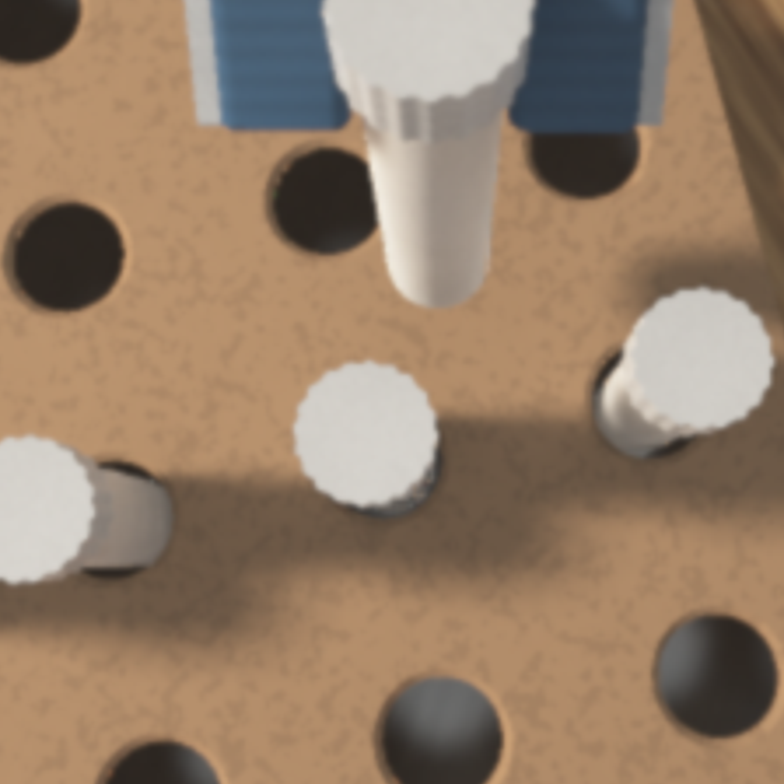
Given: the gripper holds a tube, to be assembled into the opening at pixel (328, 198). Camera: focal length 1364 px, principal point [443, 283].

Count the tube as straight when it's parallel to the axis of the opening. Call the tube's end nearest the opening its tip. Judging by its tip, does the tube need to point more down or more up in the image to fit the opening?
up
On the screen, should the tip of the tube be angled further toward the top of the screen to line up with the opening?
Yes
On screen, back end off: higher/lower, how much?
Higher, 3°
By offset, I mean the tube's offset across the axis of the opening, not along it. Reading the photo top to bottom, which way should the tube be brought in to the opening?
Toward the top
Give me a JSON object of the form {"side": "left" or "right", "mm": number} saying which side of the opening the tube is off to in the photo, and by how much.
{"side": "right", "mm": 15.7}
